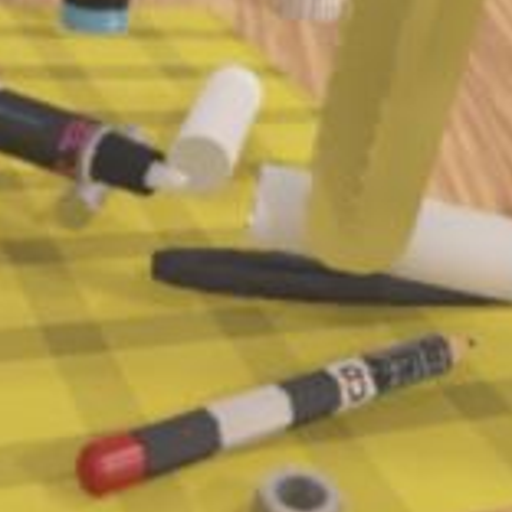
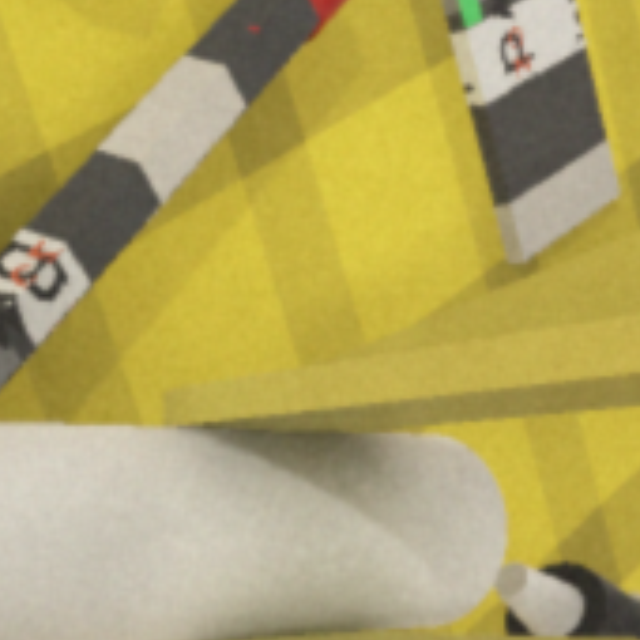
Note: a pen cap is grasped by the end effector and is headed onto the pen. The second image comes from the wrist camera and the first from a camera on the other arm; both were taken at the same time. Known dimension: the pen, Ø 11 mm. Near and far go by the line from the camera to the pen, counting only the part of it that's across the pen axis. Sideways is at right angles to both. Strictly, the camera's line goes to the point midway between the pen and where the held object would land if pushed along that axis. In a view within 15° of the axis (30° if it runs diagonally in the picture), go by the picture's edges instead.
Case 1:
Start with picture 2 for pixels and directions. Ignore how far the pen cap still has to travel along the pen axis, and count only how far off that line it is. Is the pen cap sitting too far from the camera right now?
No

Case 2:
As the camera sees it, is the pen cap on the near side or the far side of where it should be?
the near side

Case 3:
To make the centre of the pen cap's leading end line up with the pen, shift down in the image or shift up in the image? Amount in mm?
0.8 mm up

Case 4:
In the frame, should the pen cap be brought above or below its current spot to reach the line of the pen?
Above

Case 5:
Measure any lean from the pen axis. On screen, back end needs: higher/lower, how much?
Higher, 22°

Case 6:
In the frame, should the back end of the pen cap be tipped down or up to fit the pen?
up
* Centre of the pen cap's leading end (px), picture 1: (253, 202)
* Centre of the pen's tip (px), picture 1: (186, 185)
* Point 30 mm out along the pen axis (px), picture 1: (319, 233)
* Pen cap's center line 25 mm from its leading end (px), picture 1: (375, 229)
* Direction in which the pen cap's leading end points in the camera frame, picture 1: [-0.97, -0.23, -0.06]
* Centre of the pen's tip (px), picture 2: (510, 579)
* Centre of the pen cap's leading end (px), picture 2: (426, 530)
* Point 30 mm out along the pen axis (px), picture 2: (316, 438)
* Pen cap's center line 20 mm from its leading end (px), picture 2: (257, 534)
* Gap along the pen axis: 14.6 mm
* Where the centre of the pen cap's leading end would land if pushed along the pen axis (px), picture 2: (515, 594)
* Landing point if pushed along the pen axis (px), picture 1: (190, 180)
